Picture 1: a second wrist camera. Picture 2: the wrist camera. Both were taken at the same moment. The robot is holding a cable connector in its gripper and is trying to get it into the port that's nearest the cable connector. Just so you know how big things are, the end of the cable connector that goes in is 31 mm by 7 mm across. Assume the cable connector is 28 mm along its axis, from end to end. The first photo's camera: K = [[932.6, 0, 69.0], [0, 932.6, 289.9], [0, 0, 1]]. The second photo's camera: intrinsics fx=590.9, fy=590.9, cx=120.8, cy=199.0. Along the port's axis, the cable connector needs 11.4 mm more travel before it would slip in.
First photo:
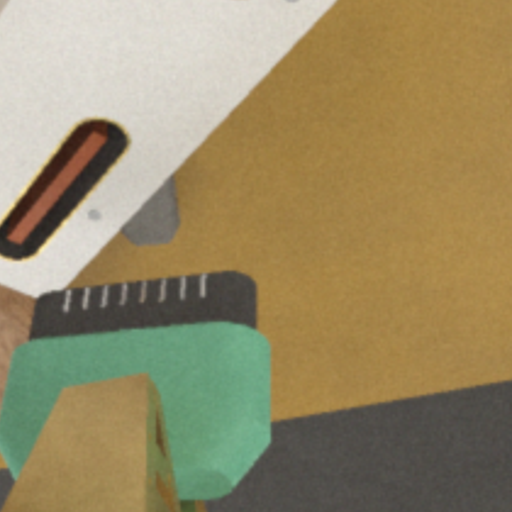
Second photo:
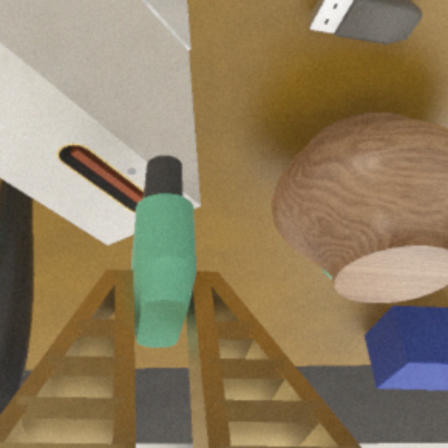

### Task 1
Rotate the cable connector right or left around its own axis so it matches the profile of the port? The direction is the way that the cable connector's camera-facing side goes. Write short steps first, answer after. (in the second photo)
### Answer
Across its leading end, its midline runs from (143, 196) to (175, 197)
Matched to the port, that would run from (146, 202) to (172, 192)
So it's rolled about 41° right
So: left

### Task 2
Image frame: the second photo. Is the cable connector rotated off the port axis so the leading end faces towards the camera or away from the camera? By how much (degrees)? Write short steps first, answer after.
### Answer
If it were straight, the cable connector would be seen about 54° from end-on
It's seen about 58° from end-on
Its tail end leans 58 - 54 = 4° away from the camera, so its leading end points towards the camera
So: 4° towards

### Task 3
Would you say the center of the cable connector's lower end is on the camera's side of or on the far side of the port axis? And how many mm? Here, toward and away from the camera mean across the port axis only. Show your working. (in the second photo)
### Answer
The second photo: leading end at (159, 197), port at (110, 181)
The first photo: leading end at (142, 295), port at (53, 195)
Let g be the gap along the axis, d the offset away from the second photo's camera, and s the offset to the right in the second photo
s ≈ 11.0 mm
In the second photo it looks 3.0 mm out along the axis: 0.8 g + 0.61 d - 0.03 s = 3.0
In the first photo it looks 13.4 mm across the axis (right is positive): -0.89 d + 0.45 s = 13.4
Solving: g = 11.4 mm, d = -9.5 mm
So: 9.5 mm to the camera's side
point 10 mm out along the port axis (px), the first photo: (48, 250)
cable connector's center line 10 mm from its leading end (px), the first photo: (135, 356)
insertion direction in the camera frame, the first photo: [0.06, -0.78, 0.62]
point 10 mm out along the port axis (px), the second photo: (109, 216)
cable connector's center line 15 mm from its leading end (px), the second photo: (160, 261)
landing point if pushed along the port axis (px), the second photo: (158, 155)
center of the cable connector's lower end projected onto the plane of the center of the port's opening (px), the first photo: (143, 232)

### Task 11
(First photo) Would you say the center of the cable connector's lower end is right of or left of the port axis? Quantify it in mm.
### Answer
12.9 mm right
